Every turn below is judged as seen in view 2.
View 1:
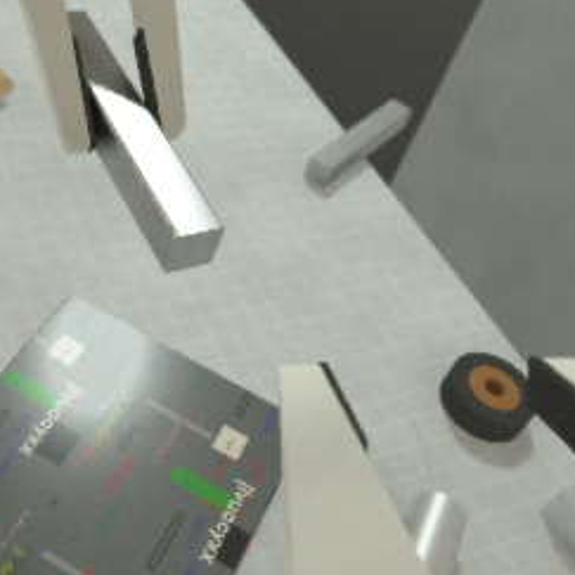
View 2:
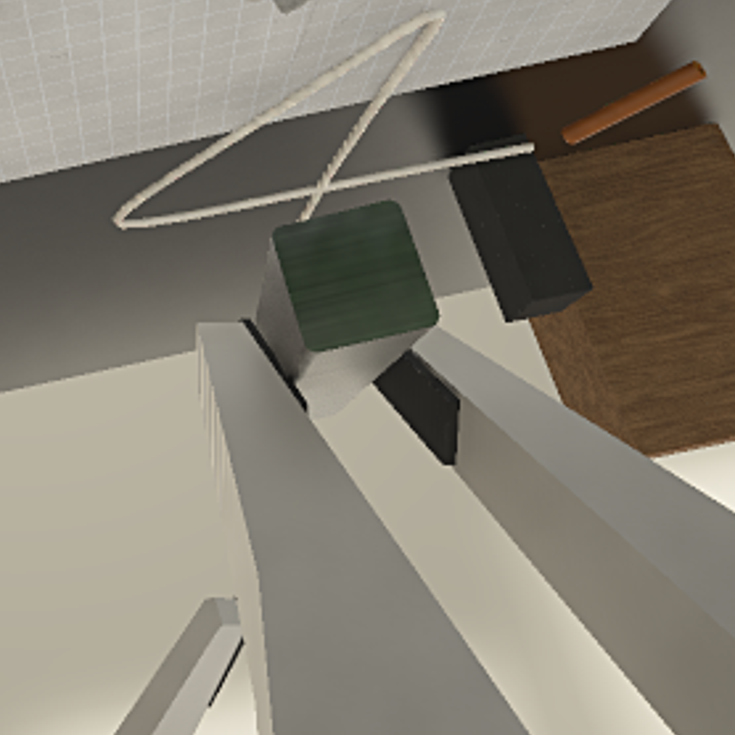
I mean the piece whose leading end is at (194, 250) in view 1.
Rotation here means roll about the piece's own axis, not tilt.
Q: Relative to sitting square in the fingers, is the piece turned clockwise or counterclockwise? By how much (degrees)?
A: counterclockwise, 10°
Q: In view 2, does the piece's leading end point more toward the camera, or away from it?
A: away
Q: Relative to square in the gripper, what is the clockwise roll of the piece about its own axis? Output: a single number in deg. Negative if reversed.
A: -10
